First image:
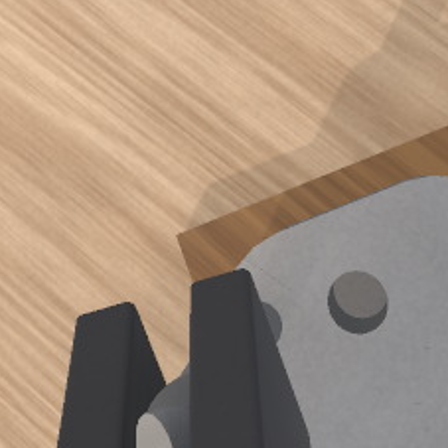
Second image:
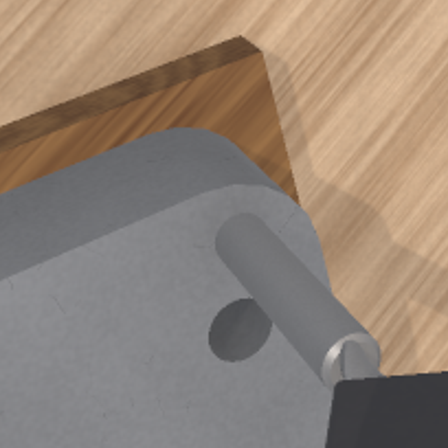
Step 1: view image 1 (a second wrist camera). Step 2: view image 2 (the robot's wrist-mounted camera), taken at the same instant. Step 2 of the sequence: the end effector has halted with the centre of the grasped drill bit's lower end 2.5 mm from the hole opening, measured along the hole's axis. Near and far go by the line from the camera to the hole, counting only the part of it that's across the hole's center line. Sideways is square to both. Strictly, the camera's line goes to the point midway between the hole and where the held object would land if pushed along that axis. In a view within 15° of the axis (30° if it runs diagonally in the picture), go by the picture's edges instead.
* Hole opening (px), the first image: [357, 302]
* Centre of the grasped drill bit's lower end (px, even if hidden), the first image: [259, 325]
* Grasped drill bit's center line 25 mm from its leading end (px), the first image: [234, 356]
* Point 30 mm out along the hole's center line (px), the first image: [350, 332]
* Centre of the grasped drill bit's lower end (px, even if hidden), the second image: [239, 236]
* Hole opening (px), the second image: [240, 330]
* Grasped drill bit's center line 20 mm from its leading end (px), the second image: [307, 313]
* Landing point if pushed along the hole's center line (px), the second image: [231, 227]
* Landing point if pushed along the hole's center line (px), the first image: [261, 322]

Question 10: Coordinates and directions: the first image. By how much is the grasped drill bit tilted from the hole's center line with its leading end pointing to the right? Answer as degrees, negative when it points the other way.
0

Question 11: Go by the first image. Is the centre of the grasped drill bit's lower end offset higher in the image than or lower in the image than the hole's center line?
Lower

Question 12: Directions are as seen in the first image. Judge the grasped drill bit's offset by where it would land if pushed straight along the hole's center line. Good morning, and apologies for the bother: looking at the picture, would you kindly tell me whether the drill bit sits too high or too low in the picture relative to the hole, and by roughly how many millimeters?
Too low, by 2.8 mm

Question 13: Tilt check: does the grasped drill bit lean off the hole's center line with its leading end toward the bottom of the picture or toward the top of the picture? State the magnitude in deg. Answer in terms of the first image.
1° up

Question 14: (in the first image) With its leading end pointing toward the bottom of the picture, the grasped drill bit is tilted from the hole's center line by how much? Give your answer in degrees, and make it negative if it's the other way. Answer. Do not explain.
-1
